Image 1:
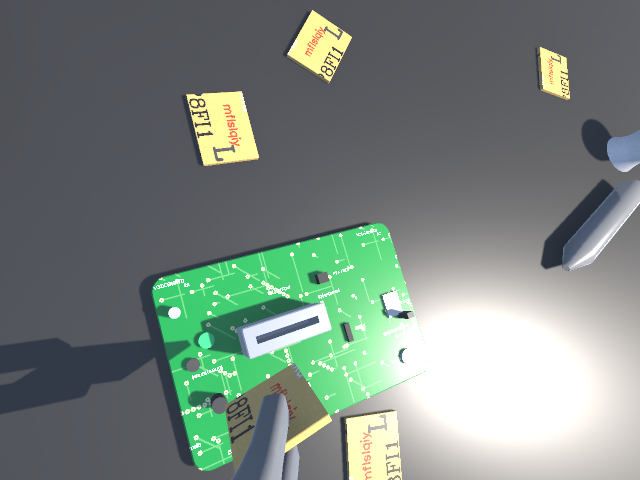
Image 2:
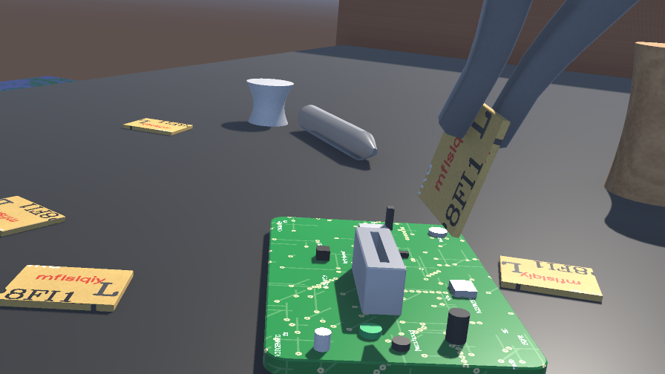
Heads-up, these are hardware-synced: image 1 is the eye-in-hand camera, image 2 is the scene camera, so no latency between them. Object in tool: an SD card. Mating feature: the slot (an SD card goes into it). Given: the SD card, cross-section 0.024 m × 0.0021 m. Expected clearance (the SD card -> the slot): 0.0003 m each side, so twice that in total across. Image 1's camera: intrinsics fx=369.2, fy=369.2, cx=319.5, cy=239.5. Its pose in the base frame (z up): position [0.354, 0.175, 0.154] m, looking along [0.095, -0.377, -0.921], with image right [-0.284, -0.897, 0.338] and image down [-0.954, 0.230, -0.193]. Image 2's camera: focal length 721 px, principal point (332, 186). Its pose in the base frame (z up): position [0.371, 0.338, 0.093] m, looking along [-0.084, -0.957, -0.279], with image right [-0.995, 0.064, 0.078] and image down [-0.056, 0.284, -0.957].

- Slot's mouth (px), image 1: (288, 329)
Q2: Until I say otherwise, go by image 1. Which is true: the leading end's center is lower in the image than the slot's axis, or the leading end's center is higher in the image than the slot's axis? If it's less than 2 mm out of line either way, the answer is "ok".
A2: Lower
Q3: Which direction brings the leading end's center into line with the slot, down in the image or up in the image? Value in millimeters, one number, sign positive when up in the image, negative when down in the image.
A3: 16.3
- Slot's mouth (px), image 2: (379, 246)
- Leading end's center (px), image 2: (436, 215)
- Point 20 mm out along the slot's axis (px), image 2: (386, 180)
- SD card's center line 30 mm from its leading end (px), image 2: (481, 111)
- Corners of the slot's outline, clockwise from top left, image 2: (369, 231), (378, 232), (389, 262), (380, 262)
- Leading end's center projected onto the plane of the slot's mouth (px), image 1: (252, 377)
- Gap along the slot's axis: 15.8 mm
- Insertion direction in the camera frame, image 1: [-0.34, 0.19, 0.92]
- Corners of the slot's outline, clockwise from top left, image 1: (255, 336), (317, 315), (319, 322), (257, 344)
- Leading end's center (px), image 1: (261, 385)
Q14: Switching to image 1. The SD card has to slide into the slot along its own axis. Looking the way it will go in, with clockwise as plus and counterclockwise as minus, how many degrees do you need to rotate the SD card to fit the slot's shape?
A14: +13°
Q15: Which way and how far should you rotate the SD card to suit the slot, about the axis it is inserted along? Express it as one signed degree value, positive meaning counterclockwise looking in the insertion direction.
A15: -13°
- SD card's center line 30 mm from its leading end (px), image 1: (283, 442)
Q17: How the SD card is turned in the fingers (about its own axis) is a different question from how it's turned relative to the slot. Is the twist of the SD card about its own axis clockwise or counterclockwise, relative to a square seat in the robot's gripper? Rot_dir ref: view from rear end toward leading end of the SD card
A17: Counterclockwise
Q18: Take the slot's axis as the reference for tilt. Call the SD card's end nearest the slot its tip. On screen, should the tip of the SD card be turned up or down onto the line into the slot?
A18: down
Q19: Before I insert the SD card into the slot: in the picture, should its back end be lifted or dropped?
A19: Lifted
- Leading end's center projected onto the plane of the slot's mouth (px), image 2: (430, 271)
